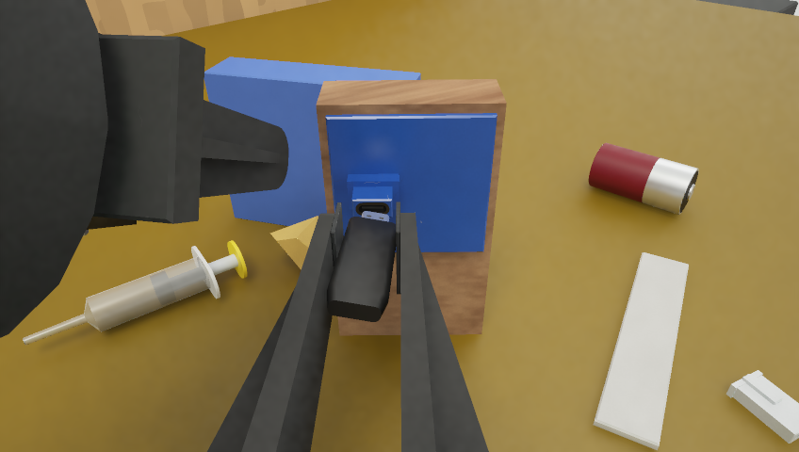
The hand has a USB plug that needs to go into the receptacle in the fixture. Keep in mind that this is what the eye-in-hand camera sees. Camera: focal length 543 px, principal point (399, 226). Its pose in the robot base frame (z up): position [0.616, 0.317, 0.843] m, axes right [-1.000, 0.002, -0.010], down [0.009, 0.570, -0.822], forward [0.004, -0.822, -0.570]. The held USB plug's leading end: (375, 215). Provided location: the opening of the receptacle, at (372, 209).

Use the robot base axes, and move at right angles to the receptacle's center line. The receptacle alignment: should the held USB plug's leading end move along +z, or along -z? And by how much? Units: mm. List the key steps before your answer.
Move right ≈ -1.1 mm, along [-1.00, 0.00, -0.09]
Move to the far side ≈ 1.8 mm, along [0.09, 0.00, -1.00]
z: -1.1 × -0.09 + 1.8 × -1.0 = -1.7 mm
=> -z, 1.7 mm

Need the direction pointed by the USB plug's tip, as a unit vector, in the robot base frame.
[-0.06, -0.99, -0.13]

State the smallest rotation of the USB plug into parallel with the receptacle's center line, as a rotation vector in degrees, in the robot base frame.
[-7, 0, 4]

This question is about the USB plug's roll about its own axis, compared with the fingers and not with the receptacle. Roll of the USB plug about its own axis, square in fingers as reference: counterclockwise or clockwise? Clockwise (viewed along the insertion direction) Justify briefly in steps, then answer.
Across its tip, its midline runs from (362, 213) to (389, 218)
Square in the fingers, that would run from (362, 215) to (389, 216)
So it's rolled about 10° clockwise
=> Clockwise

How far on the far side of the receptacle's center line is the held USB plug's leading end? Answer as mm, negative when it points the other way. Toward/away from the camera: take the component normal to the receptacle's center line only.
-1.8

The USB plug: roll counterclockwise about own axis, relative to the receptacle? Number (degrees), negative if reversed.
-9

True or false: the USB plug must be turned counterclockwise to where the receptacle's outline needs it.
True

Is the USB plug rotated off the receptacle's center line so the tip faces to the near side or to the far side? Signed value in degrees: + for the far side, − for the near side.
7

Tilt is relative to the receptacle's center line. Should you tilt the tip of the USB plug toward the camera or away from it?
toward

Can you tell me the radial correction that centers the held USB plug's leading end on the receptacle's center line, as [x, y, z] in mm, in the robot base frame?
[1.3, 0.0, -1.7]

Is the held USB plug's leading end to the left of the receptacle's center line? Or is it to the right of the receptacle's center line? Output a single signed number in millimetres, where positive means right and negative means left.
1.1

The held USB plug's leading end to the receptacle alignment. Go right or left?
Left

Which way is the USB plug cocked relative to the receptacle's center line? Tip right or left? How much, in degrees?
Right, 4°

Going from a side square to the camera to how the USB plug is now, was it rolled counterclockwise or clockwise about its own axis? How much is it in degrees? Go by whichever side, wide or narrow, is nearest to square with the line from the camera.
Counterclockwise, 3°
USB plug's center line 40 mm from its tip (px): (358, 291)
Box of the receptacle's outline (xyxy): [358, 205, 386, 213]
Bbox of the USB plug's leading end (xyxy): [362, 210, 389, 221]
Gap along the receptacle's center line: 6.5 mm
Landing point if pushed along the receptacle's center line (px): (376, 204)
